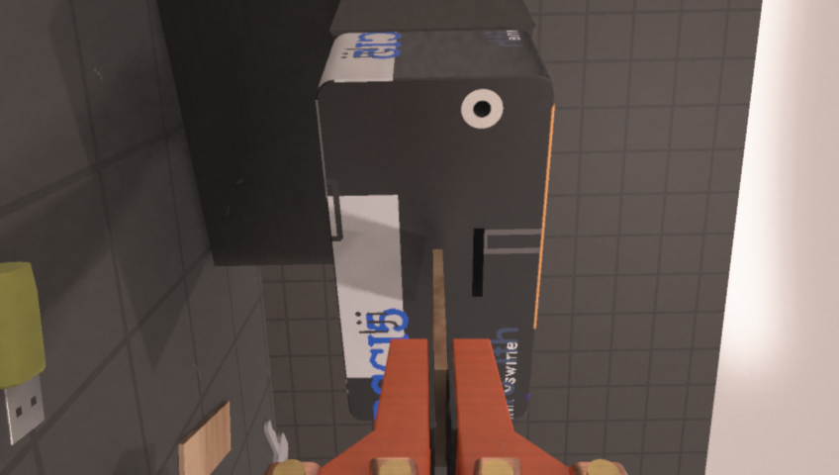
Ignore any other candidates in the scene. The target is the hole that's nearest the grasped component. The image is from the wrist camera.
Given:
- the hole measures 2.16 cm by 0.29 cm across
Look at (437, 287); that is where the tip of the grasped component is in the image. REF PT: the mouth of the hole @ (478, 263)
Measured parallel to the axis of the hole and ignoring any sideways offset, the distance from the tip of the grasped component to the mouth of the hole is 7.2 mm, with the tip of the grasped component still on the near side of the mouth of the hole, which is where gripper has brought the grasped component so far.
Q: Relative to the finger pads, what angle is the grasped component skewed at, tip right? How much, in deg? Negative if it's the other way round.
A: 0.8

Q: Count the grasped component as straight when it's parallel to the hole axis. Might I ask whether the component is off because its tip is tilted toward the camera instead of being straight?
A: No

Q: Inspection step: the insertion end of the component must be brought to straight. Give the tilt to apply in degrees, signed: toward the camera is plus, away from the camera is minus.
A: 11.4°

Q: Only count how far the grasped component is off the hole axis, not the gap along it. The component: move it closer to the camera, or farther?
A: Closer

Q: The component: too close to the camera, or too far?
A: Too far

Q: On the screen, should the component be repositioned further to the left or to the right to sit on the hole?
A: It should be repositioned further to the right.

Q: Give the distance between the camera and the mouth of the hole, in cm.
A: 18.3 cm

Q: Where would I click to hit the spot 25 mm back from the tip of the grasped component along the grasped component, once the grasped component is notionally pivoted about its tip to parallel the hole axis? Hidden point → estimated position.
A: (439, 354)

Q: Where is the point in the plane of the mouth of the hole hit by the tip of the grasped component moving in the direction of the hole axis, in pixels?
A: (436, 271)
